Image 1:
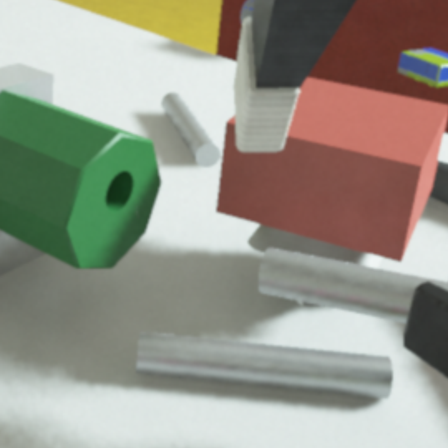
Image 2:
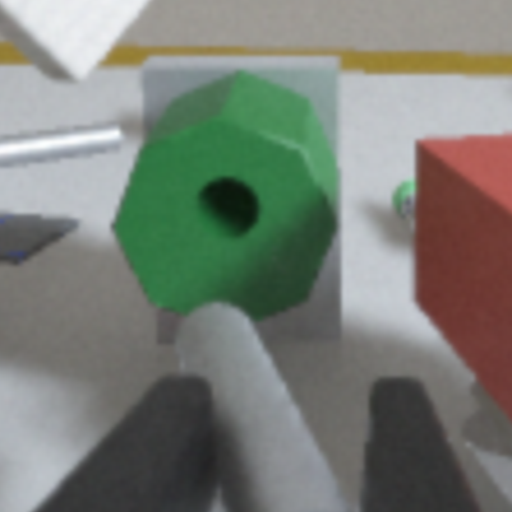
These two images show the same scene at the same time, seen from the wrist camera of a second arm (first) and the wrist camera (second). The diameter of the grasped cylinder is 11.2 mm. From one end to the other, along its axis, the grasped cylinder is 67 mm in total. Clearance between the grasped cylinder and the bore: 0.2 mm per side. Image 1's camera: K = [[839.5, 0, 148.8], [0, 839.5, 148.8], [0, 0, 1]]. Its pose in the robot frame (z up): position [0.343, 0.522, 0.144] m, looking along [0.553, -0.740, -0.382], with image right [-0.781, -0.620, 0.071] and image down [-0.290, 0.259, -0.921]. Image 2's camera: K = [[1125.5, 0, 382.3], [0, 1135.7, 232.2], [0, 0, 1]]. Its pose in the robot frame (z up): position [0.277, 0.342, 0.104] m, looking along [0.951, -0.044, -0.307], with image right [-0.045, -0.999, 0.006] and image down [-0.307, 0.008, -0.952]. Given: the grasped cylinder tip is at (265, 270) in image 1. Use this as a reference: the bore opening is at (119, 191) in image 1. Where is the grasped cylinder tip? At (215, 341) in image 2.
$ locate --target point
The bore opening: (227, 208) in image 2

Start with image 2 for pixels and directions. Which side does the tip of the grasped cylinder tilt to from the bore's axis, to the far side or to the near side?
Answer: far side

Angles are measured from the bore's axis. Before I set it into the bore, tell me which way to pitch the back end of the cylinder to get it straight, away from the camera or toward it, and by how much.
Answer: Away from the camera by 9.1°

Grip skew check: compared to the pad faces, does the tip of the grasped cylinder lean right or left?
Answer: left

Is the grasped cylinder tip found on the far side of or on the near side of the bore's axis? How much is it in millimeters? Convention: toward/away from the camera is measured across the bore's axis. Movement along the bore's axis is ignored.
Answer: 5.2 mm to the far side

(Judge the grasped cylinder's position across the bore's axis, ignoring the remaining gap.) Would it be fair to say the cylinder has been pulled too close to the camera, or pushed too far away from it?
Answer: pushed

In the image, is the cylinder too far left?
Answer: No

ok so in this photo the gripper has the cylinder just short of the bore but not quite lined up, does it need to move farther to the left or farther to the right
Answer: farther to the left

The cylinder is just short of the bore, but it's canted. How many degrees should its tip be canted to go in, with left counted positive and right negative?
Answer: -10.6°

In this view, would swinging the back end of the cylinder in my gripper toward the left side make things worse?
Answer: No

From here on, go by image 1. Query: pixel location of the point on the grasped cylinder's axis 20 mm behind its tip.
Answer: (347, 286)

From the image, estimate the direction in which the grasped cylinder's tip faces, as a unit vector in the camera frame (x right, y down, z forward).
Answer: [-0.90, -0.13, 0.41]

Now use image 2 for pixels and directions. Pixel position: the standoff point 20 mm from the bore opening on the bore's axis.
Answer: (216, 244)

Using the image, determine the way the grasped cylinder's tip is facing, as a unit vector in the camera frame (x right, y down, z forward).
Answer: [-0.26, -0.20, 0.94]

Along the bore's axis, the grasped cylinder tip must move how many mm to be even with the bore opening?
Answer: 45.8 mm

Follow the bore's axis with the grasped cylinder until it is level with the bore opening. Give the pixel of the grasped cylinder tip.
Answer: (239, 240)

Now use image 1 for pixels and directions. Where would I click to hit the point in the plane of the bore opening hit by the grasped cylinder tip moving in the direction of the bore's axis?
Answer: (123, 208)
